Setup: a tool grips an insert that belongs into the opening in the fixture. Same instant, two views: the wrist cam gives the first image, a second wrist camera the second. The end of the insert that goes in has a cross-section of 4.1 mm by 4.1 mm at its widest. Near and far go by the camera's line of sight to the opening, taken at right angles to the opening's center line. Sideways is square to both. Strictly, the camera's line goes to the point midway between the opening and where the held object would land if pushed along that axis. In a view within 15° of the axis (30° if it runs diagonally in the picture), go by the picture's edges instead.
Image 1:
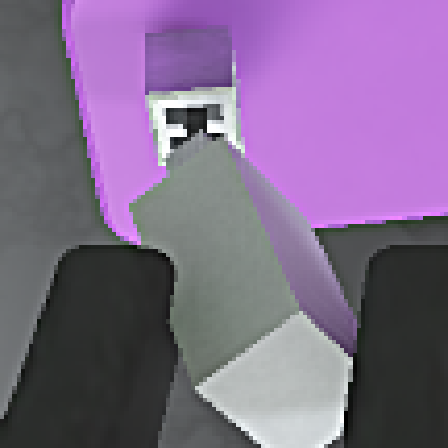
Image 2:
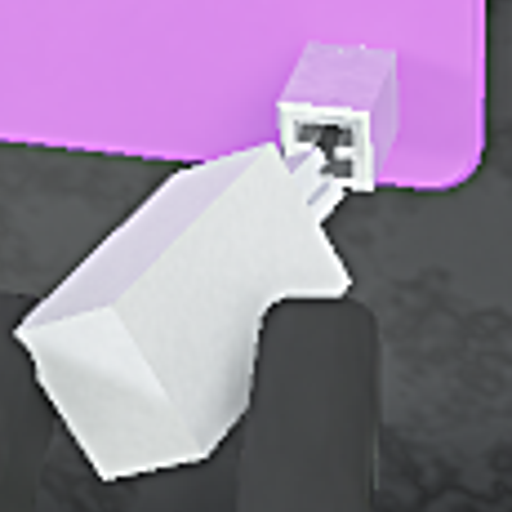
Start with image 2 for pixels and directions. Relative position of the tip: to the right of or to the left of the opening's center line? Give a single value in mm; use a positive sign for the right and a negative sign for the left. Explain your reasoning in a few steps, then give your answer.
Tip at (311, 176), opening at (324, 150)
Gap along the axis ≈ 3.9 mm
Pushed straight in, it lands at (323, 148)
Its miss has a component of 0.7 px to the left
Scale that way ≈ 13.32 px/mm
Offset = 0.7 / 13.32 = 0.1 mm
So: -0.1

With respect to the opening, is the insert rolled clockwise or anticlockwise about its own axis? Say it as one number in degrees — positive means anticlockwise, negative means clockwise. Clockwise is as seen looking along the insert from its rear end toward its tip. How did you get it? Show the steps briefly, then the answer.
Across its tip, its midline runs from (297, 152) to (324, 200)
Matched to the opening, that would run from (310, 152) to (311, 200)
So it's rolled about 30° anticlockwise
So: 30

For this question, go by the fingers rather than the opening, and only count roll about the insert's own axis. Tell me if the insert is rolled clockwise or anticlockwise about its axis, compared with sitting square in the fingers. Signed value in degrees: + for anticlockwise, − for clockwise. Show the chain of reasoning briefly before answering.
Across its tip, its midline runs from (297, 152) to (324, 200)
Square in the fingers, that would run from (309, 152) to (312, 200)
So it's rolled about 29° anticlockwise
So: 29
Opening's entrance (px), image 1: (196, 129)
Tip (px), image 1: (197, 158)
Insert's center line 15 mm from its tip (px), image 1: (244, 270)
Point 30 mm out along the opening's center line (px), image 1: (206, 370)
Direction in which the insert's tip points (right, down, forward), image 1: [-0.38, -0.63, 0.68]
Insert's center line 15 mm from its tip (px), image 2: (214, 280)
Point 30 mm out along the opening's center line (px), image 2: (210, 392)
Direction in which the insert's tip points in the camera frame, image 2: [0.37, -0.56, 0.74]
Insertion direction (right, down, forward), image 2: [0.18, -0.62, 0.77]
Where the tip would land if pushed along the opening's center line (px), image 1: (196, 130)
